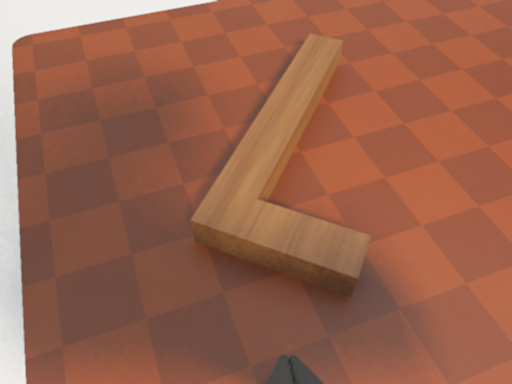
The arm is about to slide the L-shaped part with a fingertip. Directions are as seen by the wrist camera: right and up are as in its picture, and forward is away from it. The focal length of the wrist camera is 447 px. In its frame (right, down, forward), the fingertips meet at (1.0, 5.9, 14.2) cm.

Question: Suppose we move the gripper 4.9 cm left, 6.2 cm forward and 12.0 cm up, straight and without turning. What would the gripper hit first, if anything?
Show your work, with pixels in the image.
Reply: Path of the gripper's tip: (288, 378) to (170, 57)
Height above the table: 0.8 cm to 3.9 cm
Nothing is in the way.
Answer: Nothing
